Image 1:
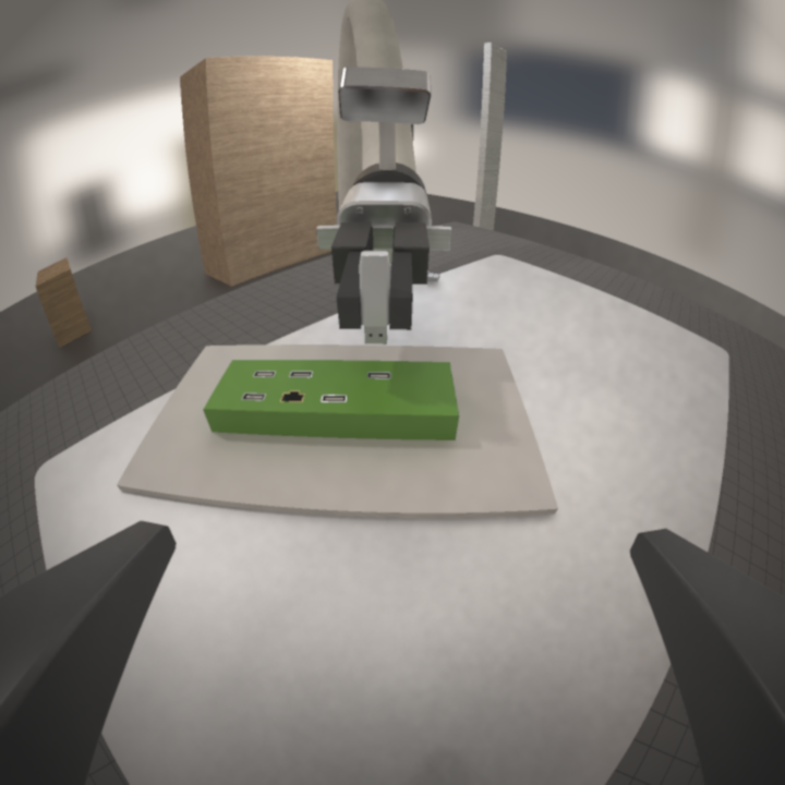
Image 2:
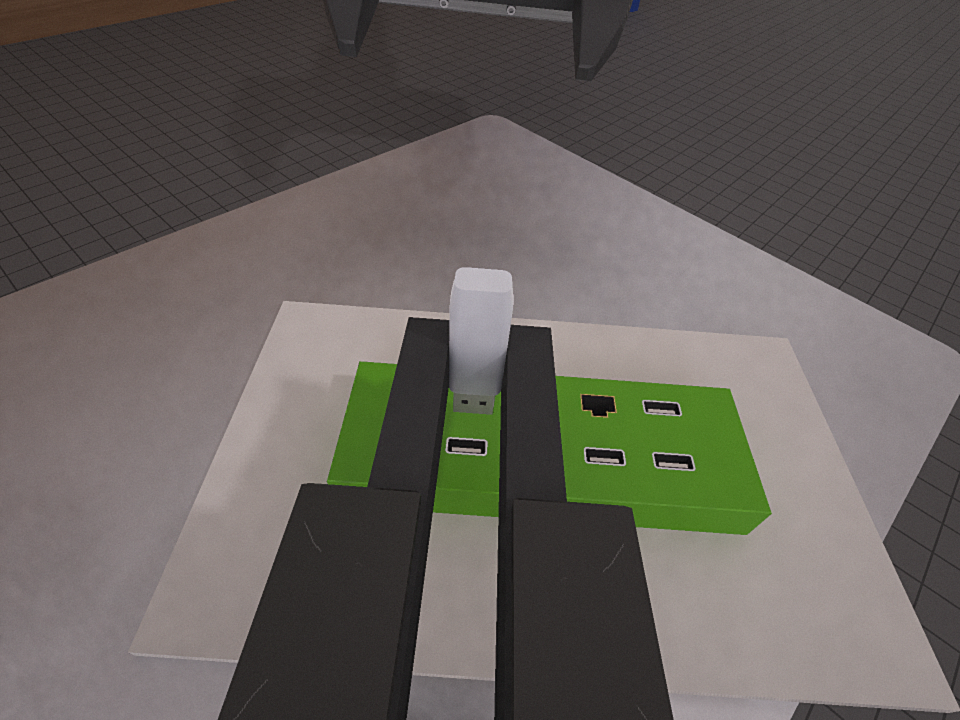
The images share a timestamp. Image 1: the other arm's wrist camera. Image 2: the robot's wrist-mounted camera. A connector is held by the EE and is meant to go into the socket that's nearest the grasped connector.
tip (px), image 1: (376, 342)
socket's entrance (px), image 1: (379, 375)
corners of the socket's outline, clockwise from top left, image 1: (368, 372), (390, 373), (389, 378), (367, 377)
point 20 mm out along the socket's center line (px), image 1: (378, 345)
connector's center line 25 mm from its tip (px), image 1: (375, 300)
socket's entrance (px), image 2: (466, 446)
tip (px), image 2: (473, 407)
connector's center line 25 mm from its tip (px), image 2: (477, 352)
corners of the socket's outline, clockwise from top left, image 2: (448, 438), (485, 441), (485, 454), (447, 451)
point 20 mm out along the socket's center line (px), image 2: (468, 412)
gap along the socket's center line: 0.022 m
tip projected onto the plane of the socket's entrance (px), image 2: (470, 446)
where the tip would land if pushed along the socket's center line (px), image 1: (376, 375)

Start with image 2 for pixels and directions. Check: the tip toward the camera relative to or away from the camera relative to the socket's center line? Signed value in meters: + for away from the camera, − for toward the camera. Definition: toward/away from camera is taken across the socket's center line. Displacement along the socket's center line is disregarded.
0.000

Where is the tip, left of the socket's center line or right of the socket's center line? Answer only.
right

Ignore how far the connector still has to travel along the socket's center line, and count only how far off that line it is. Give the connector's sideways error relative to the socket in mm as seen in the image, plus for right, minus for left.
+1 mm
